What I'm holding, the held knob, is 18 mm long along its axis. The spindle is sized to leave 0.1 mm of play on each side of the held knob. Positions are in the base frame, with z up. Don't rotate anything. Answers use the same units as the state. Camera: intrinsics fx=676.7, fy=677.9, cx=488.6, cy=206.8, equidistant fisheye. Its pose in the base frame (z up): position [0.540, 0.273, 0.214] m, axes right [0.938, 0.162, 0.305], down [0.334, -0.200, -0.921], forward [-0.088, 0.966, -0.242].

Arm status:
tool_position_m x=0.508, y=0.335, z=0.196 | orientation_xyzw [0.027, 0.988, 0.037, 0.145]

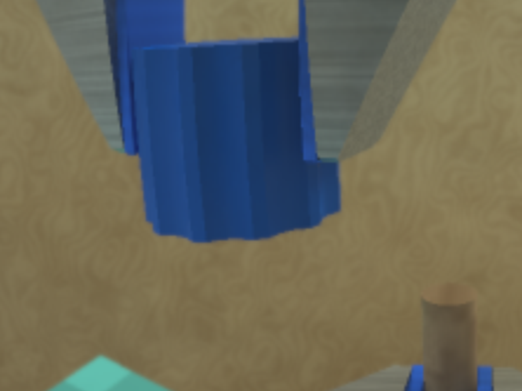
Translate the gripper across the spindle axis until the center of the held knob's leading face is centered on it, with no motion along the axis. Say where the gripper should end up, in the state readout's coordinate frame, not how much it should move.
x=0.530, y=0.334, z=0.202
